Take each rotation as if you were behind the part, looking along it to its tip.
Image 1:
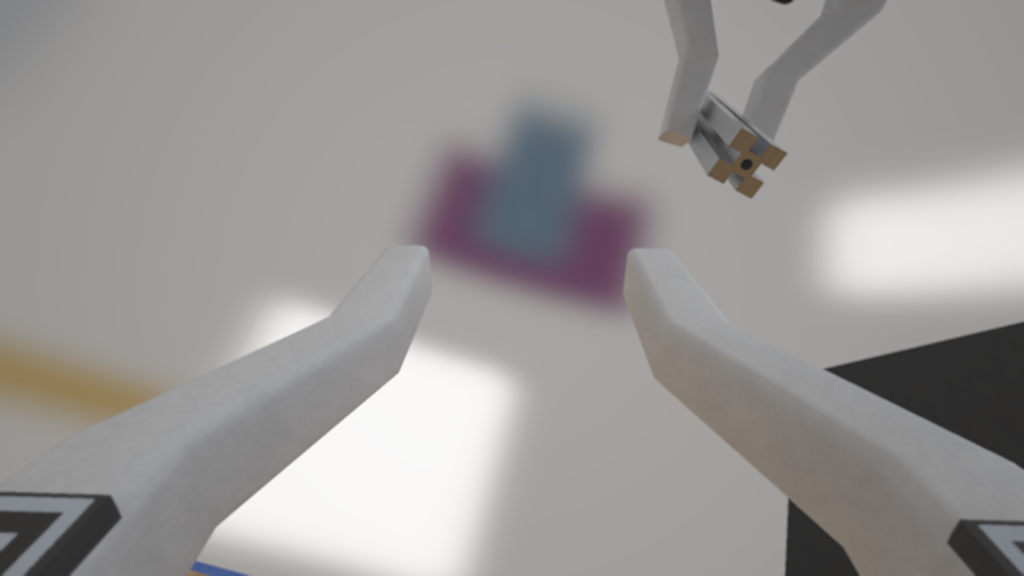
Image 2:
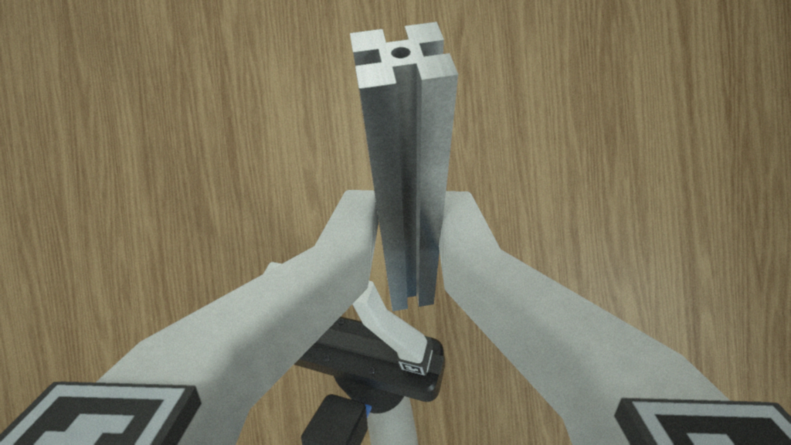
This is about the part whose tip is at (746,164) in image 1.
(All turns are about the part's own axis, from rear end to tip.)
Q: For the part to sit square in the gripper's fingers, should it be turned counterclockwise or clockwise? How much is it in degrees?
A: 10.7° clockwise
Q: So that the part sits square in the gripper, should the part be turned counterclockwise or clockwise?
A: Clockwise
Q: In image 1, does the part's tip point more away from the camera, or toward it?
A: Toward
